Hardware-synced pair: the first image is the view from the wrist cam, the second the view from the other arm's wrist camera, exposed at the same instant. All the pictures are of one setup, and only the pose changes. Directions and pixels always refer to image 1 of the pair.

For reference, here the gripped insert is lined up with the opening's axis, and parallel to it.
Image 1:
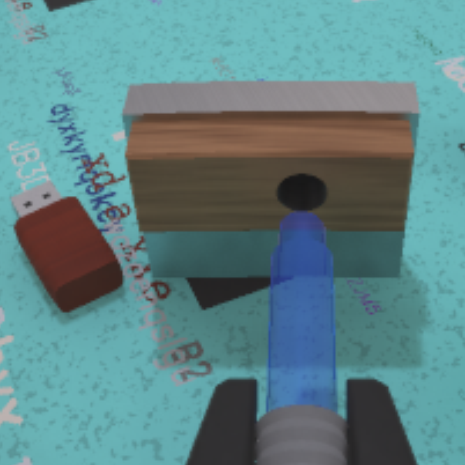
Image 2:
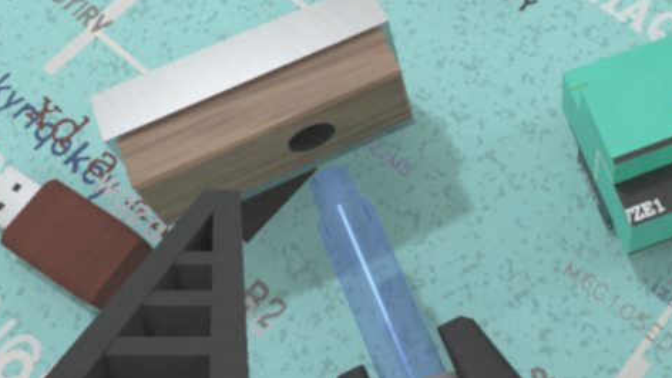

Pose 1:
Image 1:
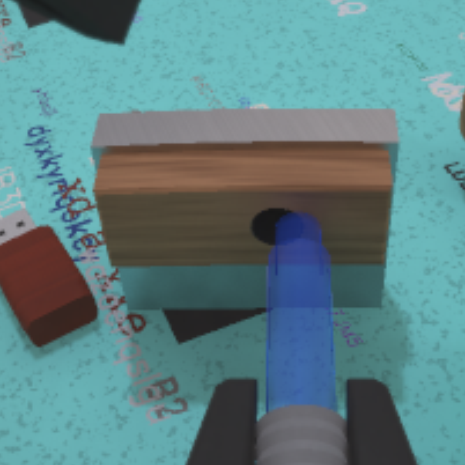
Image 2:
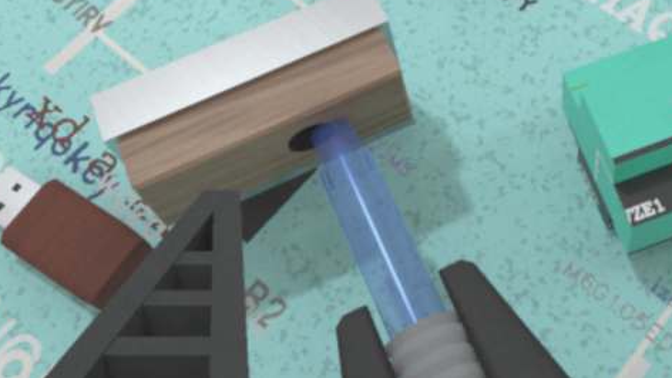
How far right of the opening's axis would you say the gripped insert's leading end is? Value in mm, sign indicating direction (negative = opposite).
4
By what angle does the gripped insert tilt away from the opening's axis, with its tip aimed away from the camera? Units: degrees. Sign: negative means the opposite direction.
0
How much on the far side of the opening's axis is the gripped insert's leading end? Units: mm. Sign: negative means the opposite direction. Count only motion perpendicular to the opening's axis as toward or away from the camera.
0
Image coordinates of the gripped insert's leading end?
(298, 227)
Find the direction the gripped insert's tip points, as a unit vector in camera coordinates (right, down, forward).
[-0.02, -0.84, 0.55]
